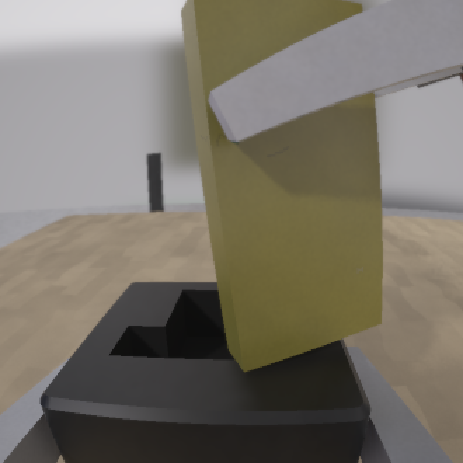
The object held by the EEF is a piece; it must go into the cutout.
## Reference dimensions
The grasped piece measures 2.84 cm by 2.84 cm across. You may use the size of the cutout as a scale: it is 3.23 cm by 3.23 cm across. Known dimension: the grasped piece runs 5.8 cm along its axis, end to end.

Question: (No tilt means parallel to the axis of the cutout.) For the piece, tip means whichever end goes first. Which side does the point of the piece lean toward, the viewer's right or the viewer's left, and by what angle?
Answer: The viewer's right, 7°

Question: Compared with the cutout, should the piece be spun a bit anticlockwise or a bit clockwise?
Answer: clockwise

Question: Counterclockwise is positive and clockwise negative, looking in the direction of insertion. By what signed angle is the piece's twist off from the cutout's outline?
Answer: +22°

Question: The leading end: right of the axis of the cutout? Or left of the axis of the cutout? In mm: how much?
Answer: right, 16.6 mm

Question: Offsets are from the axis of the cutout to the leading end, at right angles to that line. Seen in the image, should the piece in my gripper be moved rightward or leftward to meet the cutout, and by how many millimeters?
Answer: Leftward, 16.6 mm

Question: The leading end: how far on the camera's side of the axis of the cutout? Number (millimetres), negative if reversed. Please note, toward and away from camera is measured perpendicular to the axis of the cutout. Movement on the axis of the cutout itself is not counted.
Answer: 2.8

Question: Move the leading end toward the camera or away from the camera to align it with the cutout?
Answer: away
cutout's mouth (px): [205, 318]
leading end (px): [284, 316]
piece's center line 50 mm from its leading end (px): [256, 63]
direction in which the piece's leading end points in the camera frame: [0.11, 0.93, 0.34]
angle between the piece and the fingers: 70°
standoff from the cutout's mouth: 1.5 mm
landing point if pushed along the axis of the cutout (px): [283, 323]
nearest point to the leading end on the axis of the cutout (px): [204, 312]
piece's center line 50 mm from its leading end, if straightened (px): [287, 62]
